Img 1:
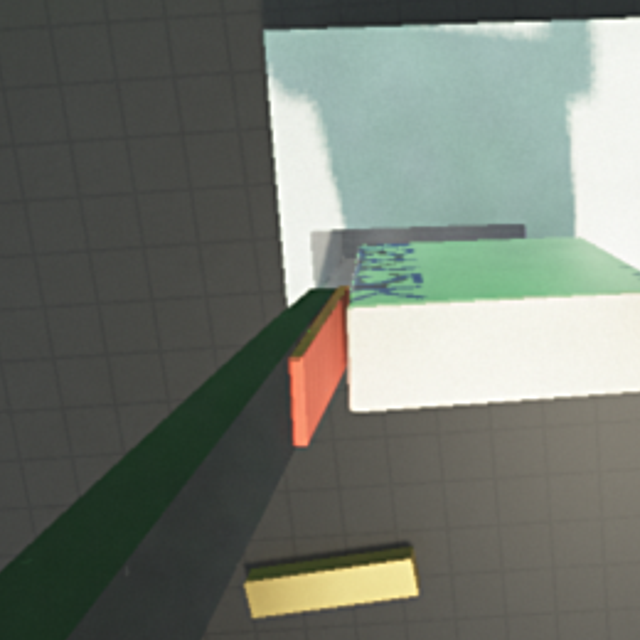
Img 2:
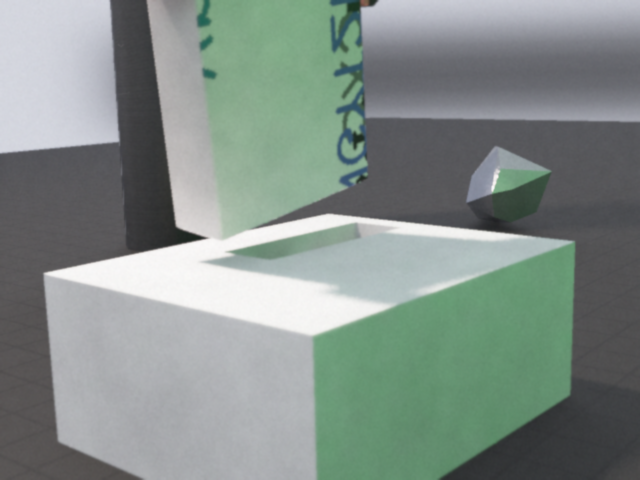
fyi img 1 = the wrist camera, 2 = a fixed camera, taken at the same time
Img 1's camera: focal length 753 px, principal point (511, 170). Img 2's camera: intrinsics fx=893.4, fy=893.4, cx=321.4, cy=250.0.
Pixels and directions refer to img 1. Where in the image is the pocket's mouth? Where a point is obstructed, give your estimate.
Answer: (419, 260)
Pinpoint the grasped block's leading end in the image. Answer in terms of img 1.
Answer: (474, 275)
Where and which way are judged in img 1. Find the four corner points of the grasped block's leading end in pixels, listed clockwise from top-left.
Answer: (360, 246), (582, 238), (582, 303), (361, 314)
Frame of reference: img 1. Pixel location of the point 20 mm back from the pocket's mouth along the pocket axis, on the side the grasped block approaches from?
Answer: (409, 285)
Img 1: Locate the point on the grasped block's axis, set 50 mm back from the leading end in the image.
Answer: (508, 330)
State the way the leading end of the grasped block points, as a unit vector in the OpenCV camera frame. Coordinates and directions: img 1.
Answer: [-0.17, -0.06, 0.98]
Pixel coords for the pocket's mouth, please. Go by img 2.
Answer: (317, 239)
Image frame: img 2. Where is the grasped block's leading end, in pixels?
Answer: (277, 202)
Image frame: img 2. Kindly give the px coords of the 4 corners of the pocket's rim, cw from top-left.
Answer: (221, 252), (354, 221), (402, 227), (271, 260)
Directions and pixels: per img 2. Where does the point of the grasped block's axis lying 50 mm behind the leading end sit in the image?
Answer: (261, 10)
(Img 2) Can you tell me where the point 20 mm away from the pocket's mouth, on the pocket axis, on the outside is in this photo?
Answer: (315, 168)
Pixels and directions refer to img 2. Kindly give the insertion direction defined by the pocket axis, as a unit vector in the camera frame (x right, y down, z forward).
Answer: [0.02, 0.98, 0.20]
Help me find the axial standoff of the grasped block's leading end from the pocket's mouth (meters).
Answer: 0.0123 m
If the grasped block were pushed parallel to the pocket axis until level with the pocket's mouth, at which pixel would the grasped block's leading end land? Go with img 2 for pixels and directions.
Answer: (279, 247)
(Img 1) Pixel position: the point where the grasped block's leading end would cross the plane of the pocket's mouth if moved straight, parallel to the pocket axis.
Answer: (476, 261)
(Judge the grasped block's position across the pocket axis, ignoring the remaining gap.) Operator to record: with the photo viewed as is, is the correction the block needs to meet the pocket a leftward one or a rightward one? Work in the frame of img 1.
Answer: Leftward
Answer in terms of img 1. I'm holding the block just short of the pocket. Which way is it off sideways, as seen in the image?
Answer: Right.
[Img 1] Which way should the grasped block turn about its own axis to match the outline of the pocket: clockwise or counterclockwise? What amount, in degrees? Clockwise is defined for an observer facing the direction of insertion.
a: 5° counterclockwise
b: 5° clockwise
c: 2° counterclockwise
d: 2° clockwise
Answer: c
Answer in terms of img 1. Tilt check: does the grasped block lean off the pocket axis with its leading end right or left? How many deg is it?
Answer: Left, 8°
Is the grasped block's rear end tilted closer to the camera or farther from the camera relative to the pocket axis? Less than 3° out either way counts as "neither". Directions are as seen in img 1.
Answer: Closer
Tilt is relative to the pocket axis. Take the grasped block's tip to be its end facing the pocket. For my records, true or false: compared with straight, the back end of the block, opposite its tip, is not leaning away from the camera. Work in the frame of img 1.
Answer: True
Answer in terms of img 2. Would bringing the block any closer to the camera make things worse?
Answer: Yes
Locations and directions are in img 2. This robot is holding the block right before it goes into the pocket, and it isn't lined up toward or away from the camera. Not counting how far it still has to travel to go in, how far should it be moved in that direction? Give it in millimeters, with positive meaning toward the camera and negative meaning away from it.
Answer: -10.7 mm
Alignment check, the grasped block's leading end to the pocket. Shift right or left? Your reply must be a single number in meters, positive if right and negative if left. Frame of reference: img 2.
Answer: +0.0107
